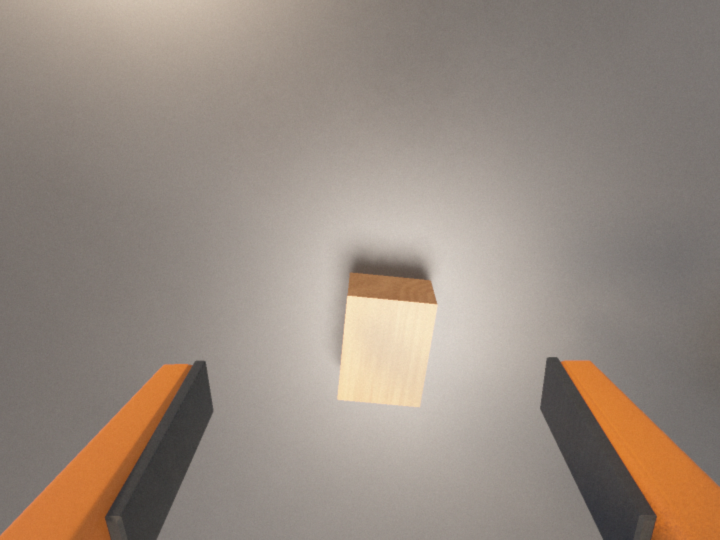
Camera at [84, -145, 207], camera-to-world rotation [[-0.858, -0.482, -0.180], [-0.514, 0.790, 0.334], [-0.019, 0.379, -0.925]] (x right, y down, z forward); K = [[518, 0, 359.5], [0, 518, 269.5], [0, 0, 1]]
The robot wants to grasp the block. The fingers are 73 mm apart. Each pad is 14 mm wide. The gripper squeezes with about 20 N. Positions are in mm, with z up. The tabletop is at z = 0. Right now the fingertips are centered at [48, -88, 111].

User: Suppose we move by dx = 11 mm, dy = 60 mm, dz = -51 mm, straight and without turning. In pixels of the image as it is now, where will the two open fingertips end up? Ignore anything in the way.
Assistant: [151, 411] and [361, 409]

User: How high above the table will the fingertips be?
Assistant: 60 mm

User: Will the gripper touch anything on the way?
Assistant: No
